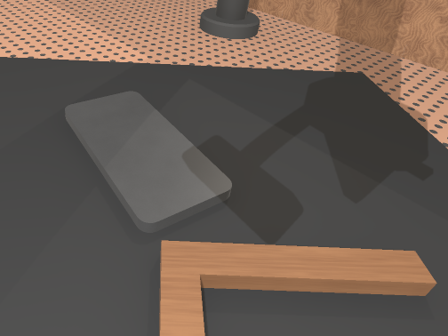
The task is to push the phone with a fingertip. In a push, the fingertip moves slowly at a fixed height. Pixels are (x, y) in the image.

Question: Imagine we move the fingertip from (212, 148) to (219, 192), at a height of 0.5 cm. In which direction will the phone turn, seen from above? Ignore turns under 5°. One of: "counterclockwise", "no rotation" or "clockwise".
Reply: clockwise
